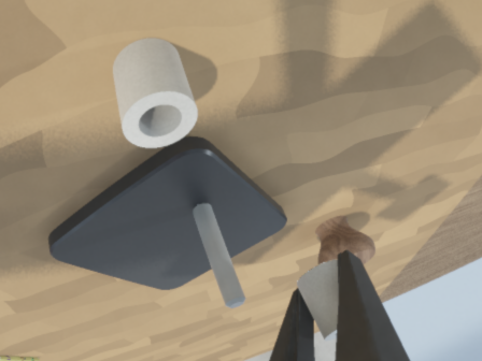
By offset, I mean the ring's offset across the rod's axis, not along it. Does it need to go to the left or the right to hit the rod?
left

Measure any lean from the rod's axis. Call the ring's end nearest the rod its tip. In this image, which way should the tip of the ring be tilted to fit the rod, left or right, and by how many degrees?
Right, 2 degrees

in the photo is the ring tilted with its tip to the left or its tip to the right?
left
